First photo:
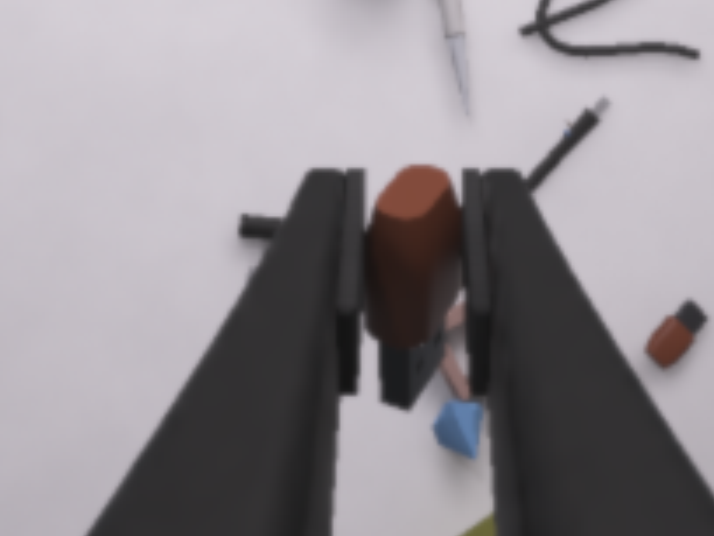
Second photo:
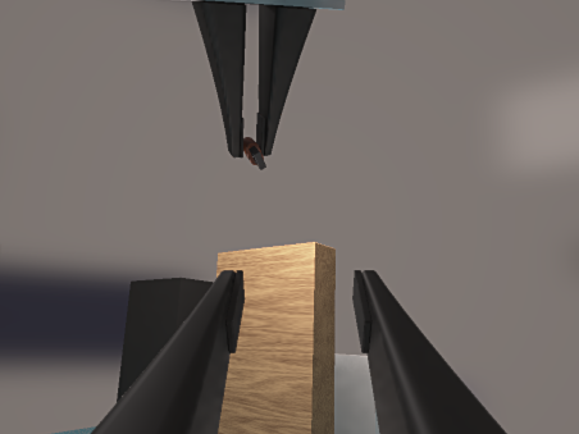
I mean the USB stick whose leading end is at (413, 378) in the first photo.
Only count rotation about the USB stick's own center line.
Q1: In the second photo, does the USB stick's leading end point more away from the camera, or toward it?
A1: toward
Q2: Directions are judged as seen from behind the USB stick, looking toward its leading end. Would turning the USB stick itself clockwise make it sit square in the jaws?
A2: no
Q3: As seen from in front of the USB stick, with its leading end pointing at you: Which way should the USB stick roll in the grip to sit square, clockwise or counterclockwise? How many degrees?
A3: 25.5 deg clockwise
